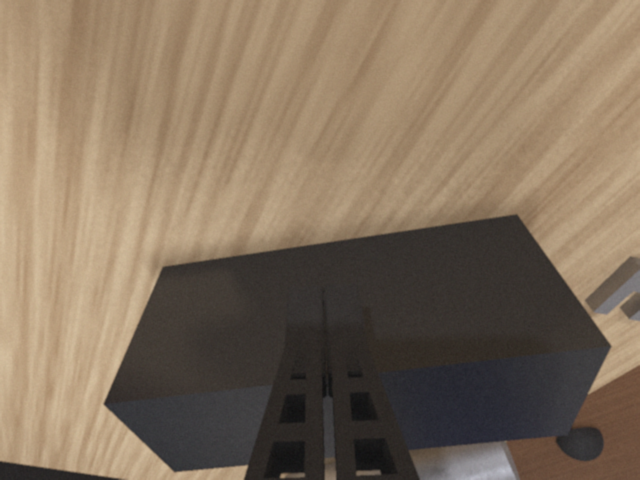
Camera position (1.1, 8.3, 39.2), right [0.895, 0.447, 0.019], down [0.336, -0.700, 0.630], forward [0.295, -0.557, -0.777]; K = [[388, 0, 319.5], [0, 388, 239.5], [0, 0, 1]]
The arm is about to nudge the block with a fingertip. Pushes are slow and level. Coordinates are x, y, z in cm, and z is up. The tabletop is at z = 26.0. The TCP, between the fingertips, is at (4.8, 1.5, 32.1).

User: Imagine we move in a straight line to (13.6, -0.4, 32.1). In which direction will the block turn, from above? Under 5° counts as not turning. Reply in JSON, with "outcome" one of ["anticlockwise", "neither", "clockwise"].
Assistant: {"outcome": "clockwise"}

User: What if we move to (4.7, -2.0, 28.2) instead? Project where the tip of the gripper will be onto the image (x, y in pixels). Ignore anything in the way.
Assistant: (280, 277)

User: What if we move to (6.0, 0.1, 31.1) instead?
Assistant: (337, 310)

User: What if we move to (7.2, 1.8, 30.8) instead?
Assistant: (396, 283)

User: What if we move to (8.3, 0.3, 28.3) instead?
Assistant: (389, 269)
